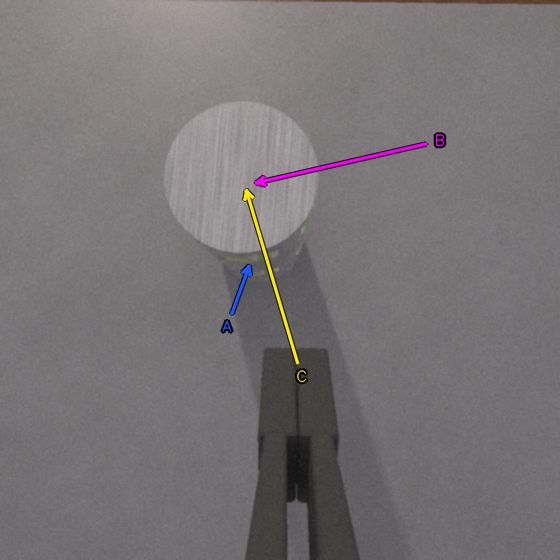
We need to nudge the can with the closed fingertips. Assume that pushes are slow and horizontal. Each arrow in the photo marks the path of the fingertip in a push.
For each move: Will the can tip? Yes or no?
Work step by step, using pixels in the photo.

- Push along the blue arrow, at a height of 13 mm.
Center of mass: (253, 217)
Path: (231, 313) to (249, 266)
The push is 13 mm up, and the edge of the base is 26 mm past the center of mass.
Tipping takes table friction over about 2.0, and most tables have less.
Answer: No
